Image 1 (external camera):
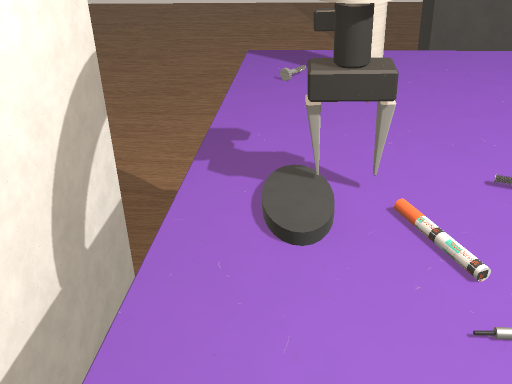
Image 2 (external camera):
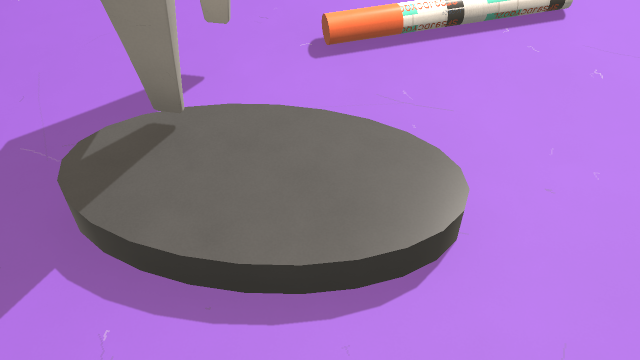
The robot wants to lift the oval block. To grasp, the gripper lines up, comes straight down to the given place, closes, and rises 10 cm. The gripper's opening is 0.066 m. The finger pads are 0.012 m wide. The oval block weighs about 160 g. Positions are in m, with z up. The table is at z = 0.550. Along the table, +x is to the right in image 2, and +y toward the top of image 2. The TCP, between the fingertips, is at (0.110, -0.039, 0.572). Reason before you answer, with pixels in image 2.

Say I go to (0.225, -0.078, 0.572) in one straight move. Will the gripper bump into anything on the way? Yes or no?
Path of the gripper's tip: (195, 62) to (465, 118)
Height above the table: 0.022 m to 0.022 m
Nothing is in the way.
Answer: No
